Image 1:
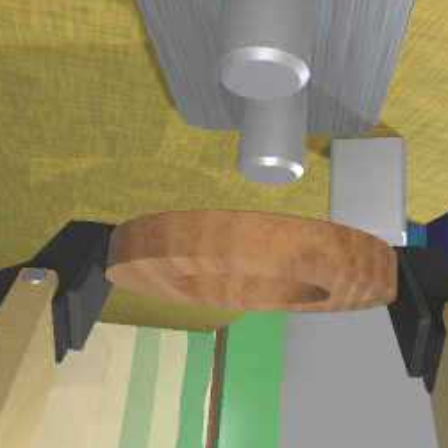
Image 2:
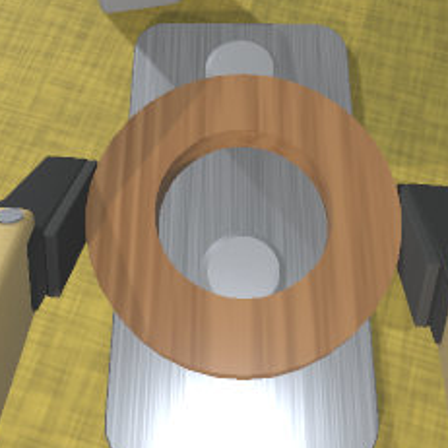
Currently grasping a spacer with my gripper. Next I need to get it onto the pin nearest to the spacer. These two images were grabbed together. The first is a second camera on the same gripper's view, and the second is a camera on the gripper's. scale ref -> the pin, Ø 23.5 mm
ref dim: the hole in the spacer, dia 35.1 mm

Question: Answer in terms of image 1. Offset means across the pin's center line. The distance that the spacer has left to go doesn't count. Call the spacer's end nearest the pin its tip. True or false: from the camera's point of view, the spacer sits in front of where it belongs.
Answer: True

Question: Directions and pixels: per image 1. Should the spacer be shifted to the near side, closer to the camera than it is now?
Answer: No

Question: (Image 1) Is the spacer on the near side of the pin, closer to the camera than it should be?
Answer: Yes

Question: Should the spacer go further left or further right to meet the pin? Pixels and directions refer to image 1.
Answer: left

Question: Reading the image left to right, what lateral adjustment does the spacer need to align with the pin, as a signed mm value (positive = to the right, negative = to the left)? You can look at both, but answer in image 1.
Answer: -1.1 mm

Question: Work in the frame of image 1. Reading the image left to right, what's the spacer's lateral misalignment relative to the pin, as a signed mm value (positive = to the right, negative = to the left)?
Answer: +1.1 mm
